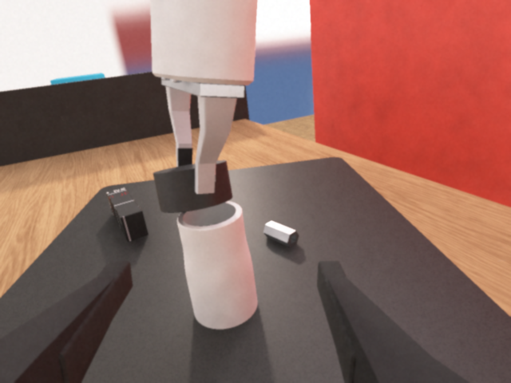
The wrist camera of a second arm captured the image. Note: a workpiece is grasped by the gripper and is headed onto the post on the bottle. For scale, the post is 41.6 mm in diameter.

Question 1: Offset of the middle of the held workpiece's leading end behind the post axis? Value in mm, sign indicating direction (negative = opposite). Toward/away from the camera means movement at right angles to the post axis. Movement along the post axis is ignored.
+6.5
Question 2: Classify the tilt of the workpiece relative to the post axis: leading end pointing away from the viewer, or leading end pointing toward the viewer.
Toward
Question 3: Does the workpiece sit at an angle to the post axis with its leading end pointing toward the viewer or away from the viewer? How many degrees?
Toward, 13.2 deg
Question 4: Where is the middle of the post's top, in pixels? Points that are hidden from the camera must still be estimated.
[209, 213]
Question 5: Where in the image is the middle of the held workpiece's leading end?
[197, 203]
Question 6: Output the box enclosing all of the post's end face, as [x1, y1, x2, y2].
[178, 200, 240, 228]
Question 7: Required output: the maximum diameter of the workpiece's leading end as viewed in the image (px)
73 px
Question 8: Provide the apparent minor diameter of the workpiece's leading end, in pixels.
12 px
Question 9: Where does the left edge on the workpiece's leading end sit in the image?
[160, 210]
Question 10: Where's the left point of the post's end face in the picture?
[178, 219]
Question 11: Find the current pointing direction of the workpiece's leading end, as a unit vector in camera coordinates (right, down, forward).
[0.16, 0.97, 0.16]
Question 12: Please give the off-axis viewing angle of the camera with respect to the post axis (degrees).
65.2 deg
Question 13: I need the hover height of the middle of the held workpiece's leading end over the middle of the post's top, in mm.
5.8 mm
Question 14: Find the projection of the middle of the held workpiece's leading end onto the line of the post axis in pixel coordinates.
[208, 205]
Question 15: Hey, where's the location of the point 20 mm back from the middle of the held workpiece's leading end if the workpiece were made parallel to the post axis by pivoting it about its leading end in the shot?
[191, 174]
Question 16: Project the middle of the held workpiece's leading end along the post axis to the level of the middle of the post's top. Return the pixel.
[198, 211]
